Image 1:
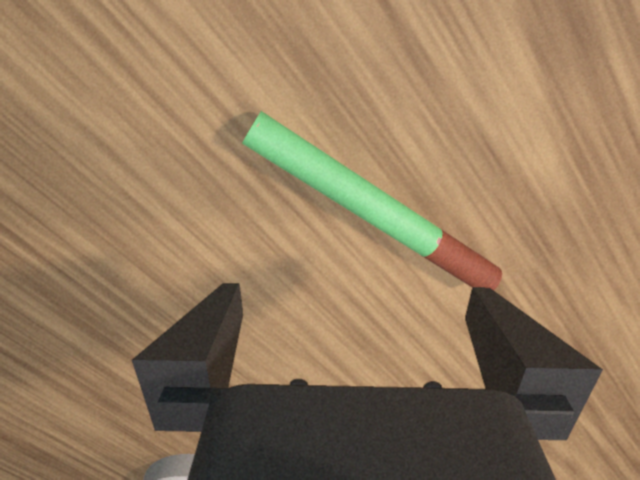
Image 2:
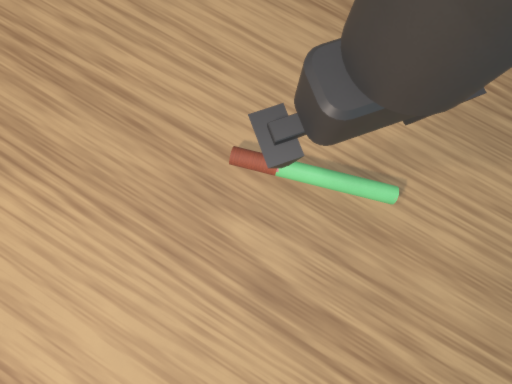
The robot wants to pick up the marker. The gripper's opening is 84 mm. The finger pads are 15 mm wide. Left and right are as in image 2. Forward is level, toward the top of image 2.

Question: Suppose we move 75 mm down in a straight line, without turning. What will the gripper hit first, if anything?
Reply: The marker
